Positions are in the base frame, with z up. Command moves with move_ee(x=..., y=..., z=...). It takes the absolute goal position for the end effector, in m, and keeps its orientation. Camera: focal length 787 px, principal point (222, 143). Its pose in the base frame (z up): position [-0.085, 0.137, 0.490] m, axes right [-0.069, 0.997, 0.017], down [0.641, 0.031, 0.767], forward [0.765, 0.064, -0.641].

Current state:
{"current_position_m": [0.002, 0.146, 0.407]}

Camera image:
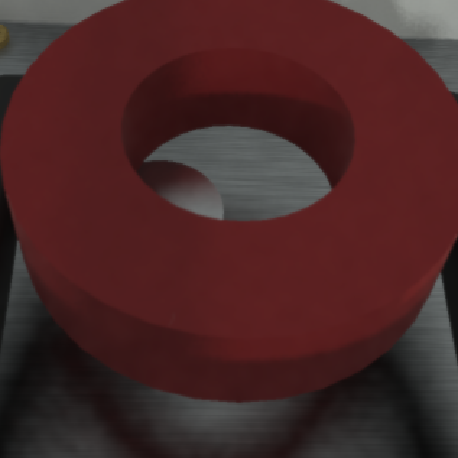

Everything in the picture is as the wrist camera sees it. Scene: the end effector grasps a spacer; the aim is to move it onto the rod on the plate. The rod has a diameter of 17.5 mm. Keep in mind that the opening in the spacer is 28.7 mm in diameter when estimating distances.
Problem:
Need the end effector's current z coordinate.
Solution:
0.407 m

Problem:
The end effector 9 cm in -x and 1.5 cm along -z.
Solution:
move_ee(x=-0.088, y=0.146, z=0.392)

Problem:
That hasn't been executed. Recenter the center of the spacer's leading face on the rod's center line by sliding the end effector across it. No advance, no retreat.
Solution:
move_ee(x=0.002, y=0.136, z=0.408)
